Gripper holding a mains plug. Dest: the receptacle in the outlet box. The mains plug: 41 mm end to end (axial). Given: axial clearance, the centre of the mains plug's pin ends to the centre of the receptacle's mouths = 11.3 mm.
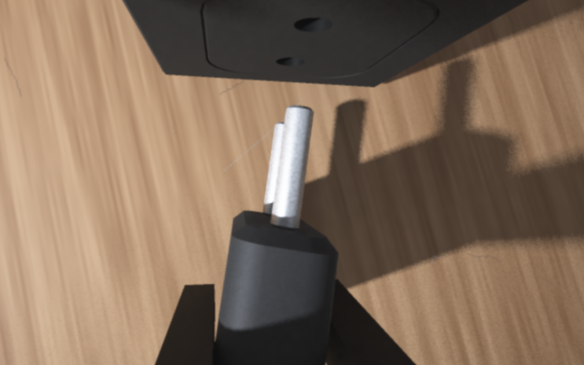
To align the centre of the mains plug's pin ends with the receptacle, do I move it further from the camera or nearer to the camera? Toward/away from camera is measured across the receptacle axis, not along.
nearer
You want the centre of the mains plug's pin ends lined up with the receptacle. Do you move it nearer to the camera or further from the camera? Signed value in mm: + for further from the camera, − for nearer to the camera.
-6.0
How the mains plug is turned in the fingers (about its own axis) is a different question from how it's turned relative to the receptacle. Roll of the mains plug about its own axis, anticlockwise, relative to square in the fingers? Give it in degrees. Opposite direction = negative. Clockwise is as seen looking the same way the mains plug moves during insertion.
+2
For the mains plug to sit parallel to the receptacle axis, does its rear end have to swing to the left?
no
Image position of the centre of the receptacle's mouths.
(300, 46)
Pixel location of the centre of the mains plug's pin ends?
(292, 116)
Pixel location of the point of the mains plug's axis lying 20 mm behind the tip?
(277, 227)
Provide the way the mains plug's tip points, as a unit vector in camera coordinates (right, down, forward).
[0.15, -0.98, 0.11]
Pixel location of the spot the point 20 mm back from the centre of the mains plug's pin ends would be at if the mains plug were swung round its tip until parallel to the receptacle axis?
(288, 228)
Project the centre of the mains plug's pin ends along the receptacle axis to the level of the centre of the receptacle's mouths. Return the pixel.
(294, 56)
